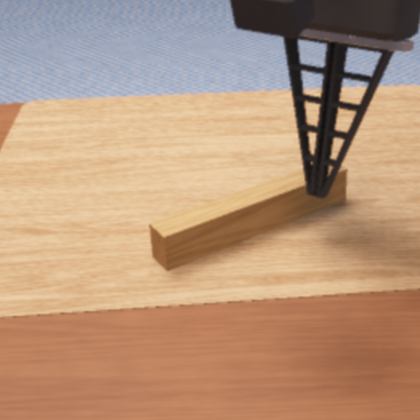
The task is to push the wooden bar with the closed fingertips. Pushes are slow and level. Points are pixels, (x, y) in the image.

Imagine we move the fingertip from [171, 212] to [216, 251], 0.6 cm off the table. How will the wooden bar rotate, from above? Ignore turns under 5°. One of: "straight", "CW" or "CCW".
CCW
